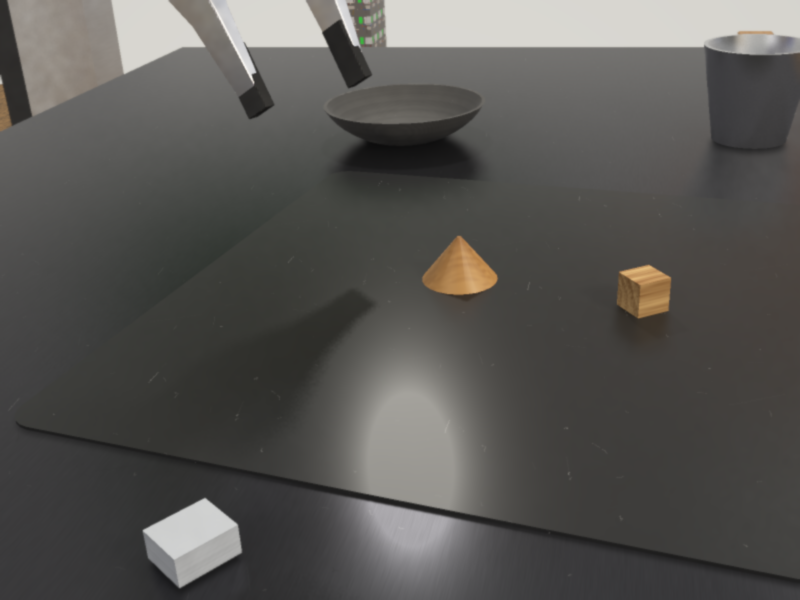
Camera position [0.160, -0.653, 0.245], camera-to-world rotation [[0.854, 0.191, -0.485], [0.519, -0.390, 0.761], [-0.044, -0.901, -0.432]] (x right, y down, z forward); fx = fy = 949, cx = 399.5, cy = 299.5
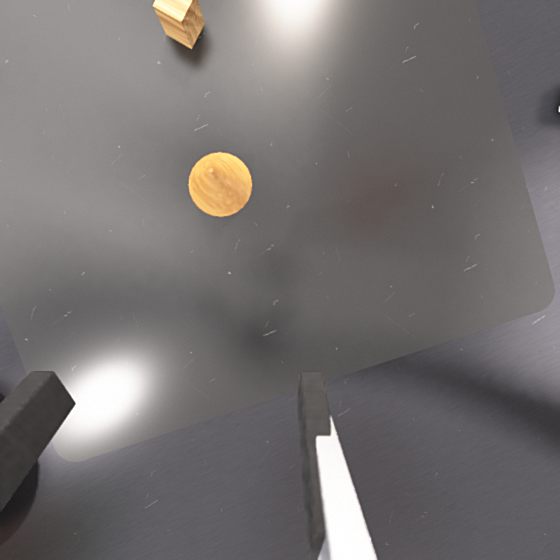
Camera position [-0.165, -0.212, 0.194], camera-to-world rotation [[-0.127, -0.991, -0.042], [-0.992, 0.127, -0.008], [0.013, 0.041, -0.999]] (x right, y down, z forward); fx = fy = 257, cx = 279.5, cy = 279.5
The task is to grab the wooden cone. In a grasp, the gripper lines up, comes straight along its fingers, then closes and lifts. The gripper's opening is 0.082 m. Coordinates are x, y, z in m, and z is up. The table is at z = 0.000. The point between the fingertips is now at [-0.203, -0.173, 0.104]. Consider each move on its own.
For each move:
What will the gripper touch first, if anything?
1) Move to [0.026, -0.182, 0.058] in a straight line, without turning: Nothing
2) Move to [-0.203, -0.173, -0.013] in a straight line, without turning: The table
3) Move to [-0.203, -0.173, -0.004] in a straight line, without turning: The table
